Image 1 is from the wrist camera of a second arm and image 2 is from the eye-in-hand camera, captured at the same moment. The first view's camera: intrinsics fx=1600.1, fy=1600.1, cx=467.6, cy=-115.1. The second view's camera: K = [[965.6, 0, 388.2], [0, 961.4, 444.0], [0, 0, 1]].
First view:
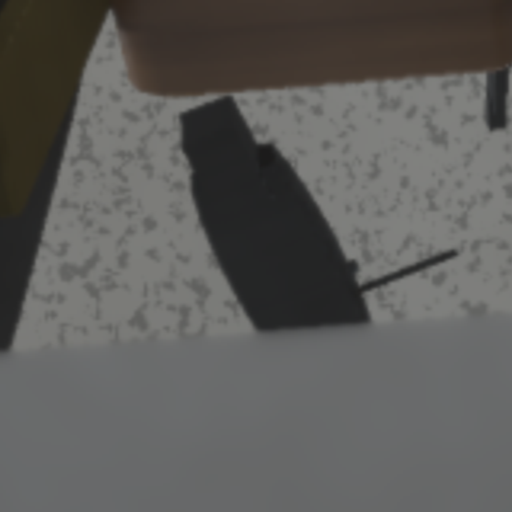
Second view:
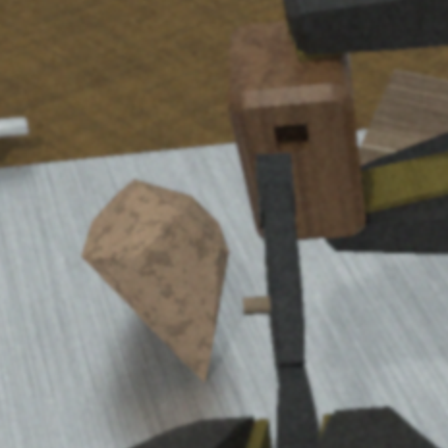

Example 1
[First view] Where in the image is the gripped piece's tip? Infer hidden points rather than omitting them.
[205, 119]

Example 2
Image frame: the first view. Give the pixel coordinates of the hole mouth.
[241, 27]

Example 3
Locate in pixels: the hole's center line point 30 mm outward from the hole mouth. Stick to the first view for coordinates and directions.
[298, 316]

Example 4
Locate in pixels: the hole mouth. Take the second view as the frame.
[292, 138]

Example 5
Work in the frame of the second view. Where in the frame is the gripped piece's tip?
[273, 163]

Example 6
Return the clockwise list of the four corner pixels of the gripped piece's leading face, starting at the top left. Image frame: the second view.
[255, 153], [291, 152], [289, 173], [255, 174]

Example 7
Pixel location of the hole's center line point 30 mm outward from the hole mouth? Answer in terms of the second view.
[297, 305]

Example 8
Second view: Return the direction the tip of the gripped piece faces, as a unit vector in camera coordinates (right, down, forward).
[-0.11, -0.94, 0.32]

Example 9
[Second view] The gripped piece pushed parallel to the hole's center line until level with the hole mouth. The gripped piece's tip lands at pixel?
[272, 112]

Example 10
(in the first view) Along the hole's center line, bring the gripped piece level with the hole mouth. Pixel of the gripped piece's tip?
[183, 15]

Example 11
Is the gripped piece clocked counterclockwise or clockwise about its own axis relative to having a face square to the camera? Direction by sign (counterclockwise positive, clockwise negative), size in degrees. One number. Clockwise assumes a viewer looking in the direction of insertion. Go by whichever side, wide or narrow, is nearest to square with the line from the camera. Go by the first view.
+14.2

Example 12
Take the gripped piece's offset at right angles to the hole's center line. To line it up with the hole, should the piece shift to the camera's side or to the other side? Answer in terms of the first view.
the camera's side

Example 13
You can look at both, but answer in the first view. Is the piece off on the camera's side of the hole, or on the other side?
the other side

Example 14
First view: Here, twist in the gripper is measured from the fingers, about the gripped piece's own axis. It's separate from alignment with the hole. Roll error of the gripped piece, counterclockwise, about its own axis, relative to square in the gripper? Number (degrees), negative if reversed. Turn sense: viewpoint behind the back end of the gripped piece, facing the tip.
-10.0

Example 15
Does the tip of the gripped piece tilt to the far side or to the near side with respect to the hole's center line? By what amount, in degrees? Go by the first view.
far side, 4.7°

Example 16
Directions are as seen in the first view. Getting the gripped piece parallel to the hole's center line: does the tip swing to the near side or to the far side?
near side

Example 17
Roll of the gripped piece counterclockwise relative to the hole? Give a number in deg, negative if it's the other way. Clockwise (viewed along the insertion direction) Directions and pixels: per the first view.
-9.3

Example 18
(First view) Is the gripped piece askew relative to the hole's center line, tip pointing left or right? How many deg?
left, 13.4°

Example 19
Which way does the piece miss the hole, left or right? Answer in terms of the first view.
left

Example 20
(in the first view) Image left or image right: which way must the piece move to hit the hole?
Image right
